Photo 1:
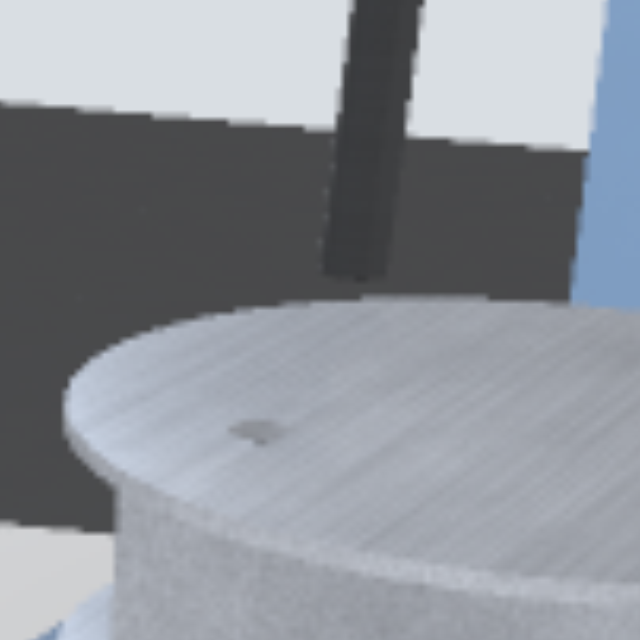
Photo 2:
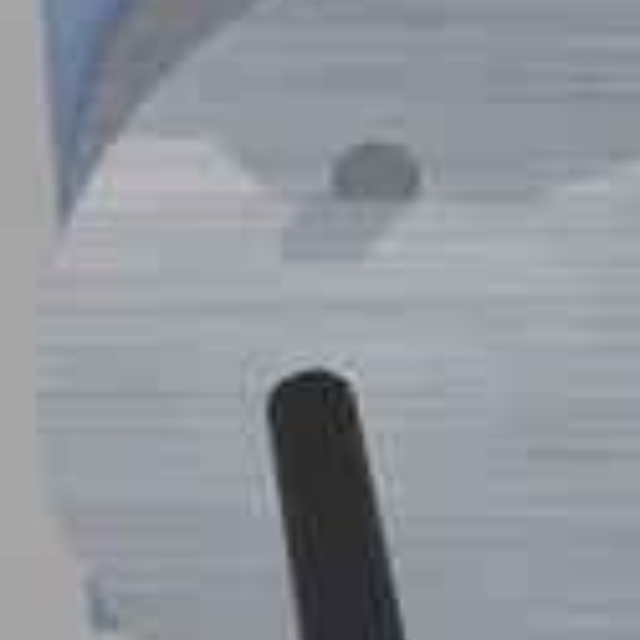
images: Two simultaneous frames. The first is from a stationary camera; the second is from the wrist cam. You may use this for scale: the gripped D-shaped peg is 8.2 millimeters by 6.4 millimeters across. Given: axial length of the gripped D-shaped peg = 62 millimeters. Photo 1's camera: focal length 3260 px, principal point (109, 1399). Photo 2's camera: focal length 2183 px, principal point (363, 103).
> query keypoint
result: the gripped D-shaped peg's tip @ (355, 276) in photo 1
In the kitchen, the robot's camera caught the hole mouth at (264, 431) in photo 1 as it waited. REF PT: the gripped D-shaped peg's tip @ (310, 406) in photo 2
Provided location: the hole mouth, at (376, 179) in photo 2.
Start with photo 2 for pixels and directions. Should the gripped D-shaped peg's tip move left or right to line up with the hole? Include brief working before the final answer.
Tip at (310, 406), hole at (376, 179)
Gap along the axis ≈ 20.1 mm
Pushed straight in, it lands at (315, 281)
Its miss has a component of 59.6 px left
Scale that way ≈ 10.29 px/mm
Offset = 59.6 / 10.29 = 5.8 mm
=> Right
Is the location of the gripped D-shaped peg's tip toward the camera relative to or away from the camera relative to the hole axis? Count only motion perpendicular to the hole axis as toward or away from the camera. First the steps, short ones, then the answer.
Photo 2: tip at (310, 406), hole at (376, 179)
Photo 1: tip at (355, 276), hole at (264, 431)
Let g be the gap along the axis, d the offset away from photo 2's camera, and s the offset to the right in photo 2
s ≈ -5.8 mm
In photo 2 it looks 20.2 mm out along the axis: 0.52 g + 0.85 d + 0.02 s = 20.2
In photo 1 it looks 16.7 mm out along the axis: 0.96 g - 0.1 d + 0.25 s = 16.7
Solving: g = 20.1 mm, d = 11.6 mm
=> Away
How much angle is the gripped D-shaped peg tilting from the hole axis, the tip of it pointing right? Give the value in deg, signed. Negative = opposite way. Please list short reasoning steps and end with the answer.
Tip at (310, 406)
20 mm back along its center line: (337, 553)
If it were straight, that would be at (305, 554)
The difference has a component of 31.4 px right
At about 12.12 px/mm, that's 31.4 / 12.12 = 2.6 mm
Its tail end leans asin(2.6 / 20) = 7° that way, so its tip points left
=> -7
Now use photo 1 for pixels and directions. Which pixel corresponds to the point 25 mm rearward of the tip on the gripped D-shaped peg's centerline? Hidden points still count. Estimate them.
(387, 28)
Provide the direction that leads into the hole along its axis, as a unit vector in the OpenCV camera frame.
[-0.05, 0.84, 0.54]
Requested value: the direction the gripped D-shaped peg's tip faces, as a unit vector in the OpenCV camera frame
[-0.10, 0.90, 0.43]
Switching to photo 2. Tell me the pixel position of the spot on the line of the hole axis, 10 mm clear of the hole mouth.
(376, 236)
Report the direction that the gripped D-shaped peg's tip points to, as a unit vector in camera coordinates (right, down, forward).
[-0.13, -0.49, 0.86]
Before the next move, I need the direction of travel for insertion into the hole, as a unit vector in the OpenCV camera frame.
[0.00, -0.49, 0.87]
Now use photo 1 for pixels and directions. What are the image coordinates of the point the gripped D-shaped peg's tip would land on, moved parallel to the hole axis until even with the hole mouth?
(339, 460)
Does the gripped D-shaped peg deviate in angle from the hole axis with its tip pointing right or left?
Left
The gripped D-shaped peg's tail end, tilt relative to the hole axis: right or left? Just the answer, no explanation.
Right
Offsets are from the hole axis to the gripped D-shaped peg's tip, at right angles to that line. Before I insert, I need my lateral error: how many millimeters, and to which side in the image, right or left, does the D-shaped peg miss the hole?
8.6 mm, right
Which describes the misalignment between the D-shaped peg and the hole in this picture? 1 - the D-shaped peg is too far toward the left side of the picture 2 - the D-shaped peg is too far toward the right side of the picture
2
